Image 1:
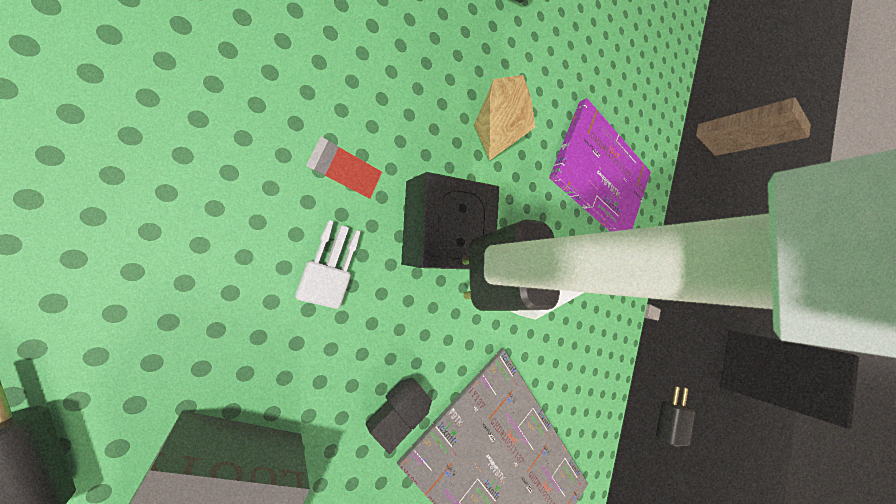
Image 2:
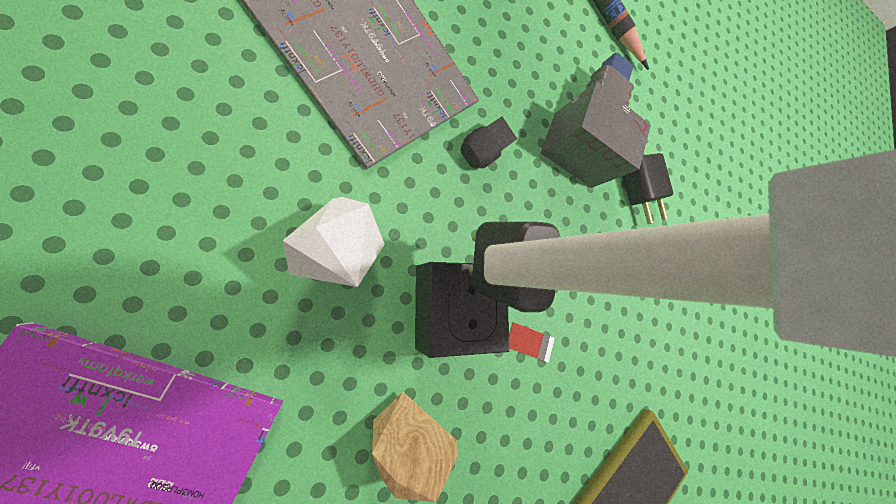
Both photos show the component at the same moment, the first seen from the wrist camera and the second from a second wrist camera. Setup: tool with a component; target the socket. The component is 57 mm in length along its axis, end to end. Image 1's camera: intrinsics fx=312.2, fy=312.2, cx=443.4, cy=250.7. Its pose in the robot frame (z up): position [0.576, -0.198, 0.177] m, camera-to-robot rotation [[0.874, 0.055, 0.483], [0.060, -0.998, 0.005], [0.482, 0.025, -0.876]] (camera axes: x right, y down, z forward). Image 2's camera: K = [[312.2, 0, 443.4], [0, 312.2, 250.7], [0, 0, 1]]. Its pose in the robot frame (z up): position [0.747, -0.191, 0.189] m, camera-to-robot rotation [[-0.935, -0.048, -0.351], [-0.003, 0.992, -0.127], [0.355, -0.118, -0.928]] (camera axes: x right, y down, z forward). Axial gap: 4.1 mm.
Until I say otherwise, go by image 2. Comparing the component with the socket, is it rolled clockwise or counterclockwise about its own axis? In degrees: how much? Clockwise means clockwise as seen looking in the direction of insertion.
0°
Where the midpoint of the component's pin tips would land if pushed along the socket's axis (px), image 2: [470, 255]

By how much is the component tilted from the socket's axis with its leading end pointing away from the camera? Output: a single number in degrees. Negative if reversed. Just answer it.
-1
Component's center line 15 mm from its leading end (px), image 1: [481, 274]

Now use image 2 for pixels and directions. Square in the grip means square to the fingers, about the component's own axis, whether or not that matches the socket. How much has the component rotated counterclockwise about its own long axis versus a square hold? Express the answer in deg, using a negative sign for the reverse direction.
1
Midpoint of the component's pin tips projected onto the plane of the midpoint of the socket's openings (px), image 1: [461, 277]
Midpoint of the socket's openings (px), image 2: [473, 307]
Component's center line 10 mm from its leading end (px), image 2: [482, 256]
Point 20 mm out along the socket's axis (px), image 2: [490, 308]
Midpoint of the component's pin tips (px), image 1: [465, 277]

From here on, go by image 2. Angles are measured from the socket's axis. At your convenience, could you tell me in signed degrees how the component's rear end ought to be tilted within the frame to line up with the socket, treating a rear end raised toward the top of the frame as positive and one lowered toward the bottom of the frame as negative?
+12°

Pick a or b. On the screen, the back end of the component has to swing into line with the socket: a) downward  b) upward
b
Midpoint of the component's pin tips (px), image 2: [473, 254]
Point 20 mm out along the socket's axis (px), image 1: [483, 223]
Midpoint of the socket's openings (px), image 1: [462, 225]

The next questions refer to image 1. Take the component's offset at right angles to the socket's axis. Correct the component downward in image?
No
